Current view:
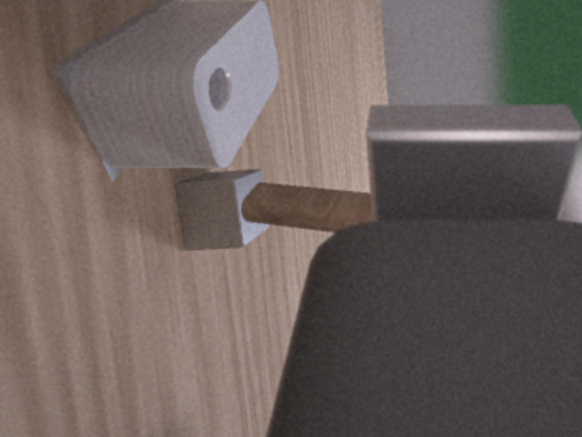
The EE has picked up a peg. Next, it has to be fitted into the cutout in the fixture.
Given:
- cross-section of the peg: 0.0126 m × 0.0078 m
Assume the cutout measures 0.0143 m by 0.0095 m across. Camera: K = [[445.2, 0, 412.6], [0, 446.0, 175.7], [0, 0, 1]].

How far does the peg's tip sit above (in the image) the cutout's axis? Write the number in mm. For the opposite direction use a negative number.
-31

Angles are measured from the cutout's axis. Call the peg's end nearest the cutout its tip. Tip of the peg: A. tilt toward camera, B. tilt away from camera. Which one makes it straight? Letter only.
A

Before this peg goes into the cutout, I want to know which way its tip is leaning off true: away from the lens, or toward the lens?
Away from the lens

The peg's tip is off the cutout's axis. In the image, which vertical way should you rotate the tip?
Down

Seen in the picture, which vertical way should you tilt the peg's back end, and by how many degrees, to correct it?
Up, 4°

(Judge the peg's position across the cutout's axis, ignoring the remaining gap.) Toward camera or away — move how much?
7 mm away from the camera.

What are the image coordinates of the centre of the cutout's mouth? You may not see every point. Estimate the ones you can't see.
(220, 87)

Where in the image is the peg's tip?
(253, 201)

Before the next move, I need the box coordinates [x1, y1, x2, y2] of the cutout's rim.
[209, 66, 230, 108]

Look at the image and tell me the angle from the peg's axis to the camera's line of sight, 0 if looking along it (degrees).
57

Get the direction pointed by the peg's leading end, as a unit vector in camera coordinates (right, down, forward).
[-0.97, -0.09, 0.23]

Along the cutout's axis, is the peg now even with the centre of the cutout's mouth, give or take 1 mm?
no

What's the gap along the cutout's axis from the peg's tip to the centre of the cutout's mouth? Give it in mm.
11 mm

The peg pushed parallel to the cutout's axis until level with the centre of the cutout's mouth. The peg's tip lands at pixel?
(213, 201)
